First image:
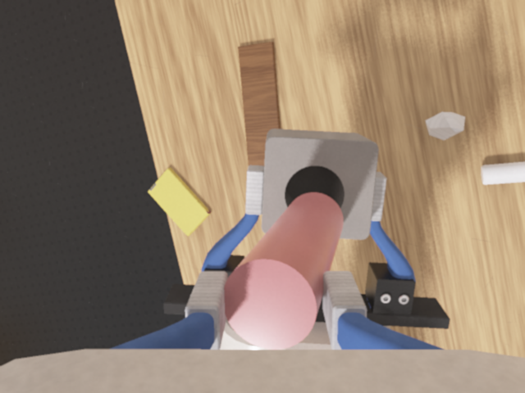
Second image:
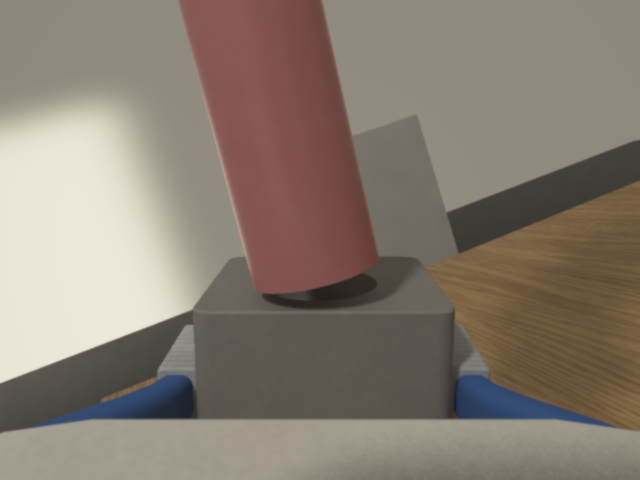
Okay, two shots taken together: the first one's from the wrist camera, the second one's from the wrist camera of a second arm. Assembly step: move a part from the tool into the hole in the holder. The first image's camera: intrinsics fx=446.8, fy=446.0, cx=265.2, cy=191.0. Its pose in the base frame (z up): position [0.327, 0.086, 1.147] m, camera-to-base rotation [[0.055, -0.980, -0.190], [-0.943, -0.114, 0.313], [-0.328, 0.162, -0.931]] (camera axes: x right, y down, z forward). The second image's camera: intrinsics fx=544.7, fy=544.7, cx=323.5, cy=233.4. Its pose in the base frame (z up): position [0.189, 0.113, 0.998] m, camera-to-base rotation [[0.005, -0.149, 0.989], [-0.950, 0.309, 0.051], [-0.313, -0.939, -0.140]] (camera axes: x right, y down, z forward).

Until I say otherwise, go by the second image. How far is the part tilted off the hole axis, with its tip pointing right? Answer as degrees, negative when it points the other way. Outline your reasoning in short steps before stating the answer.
Tip at (316, 270)
30 mm back along its center line: (275, 101)
If it were straight, that would be at (316, 96)
The difference has a component of 40.9 px left
At about 5.98 px/mm, that's 40.9 / 5.98 = 6.8 mm
Its tail end leans asin(6.8 / 30) = 13° that way, so its tip points right
Answer: 13
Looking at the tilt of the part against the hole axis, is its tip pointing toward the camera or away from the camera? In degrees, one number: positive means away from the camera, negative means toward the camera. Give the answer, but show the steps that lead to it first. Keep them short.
If it were straight, the part would be seen about 76° from end-on
It's seen about 76° from end-on
Its tail end leans 76 - 76 = 0°
Answer: 0
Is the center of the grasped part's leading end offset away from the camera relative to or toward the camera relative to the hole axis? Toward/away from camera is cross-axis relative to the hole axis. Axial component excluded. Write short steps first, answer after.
The second image: tip at (316, 270), hole at (315, 282)
The first image: tip at (314, 220), hole at (314, 195)
Let g be the gap along the axis, d the offset away from the second image's camera, and s the offset to the right in the second image
s ≈ 0.1 mm
In the second image it looks 2.0 mm out along the axis: 0.96 g + 0.27 d = 2.0
In the first image it looks 9.4 mm out along the axis: 0.25 g - 0.89 d + 0.39 s = 9.4
Solving: g = 4.7 mm, d = -9.2 mm
Answer: toward
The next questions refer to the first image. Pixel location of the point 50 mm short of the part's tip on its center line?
(289, 265)
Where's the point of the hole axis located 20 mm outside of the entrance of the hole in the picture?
(319, 207)
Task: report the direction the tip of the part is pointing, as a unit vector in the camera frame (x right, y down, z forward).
[0.25, -0.20, 0.95]
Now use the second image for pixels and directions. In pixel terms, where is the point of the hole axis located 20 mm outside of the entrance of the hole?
(315, 179)
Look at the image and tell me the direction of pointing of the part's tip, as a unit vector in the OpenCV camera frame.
[0.23, 0.96, 0.17]
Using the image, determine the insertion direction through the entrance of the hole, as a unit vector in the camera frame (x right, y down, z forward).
[0.00, 0.98, 0.18]
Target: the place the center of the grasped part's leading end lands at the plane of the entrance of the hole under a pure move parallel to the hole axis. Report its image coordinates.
(316, 296)
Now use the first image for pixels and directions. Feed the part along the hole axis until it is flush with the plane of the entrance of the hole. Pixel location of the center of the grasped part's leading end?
(313, 217)
